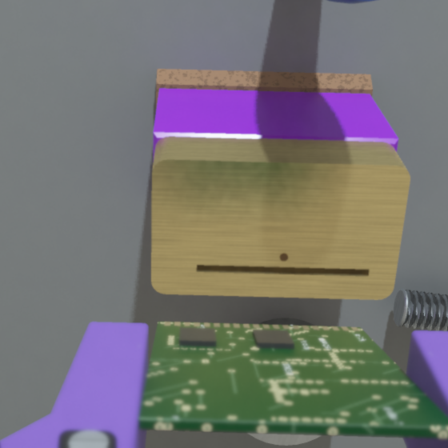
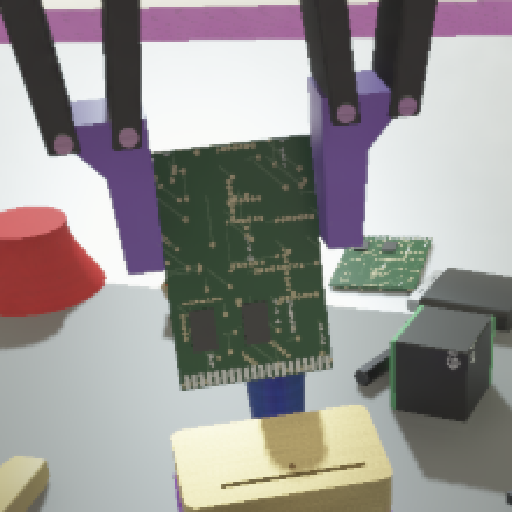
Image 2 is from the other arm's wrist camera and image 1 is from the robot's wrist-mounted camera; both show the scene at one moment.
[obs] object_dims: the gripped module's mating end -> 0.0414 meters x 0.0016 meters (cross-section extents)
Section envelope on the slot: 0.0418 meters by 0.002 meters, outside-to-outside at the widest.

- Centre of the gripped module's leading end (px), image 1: (258, 328)
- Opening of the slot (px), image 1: (282, 270)
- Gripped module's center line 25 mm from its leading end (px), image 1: (270, 358)
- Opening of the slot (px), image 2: (294, 475)
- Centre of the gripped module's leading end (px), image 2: (257, 379)
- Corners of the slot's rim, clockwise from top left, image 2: (220, 484), (365, 462), (366, 466), (221, 488)
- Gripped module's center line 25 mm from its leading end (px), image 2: (246, 287)
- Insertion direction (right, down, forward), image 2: [0.02, 0.77, 0.64]
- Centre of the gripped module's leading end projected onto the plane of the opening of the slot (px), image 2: (262, 470)
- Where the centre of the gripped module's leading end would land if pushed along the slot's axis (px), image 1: (249, 254)
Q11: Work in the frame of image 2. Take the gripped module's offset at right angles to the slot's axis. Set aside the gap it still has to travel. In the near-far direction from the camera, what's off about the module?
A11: It's too far from the camera.
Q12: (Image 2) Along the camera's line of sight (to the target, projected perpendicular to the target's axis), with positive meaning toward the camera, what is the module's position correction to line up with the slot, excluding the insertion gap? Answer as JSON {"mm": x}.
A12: {"mm": 2.9}
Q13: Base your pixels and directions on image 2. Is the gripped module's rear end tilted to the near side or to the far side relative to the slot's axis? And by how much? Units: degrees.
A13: 21° to the far side
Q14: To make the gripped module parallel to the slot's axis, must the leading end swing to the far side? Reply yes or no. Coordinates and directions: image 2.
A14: Yes
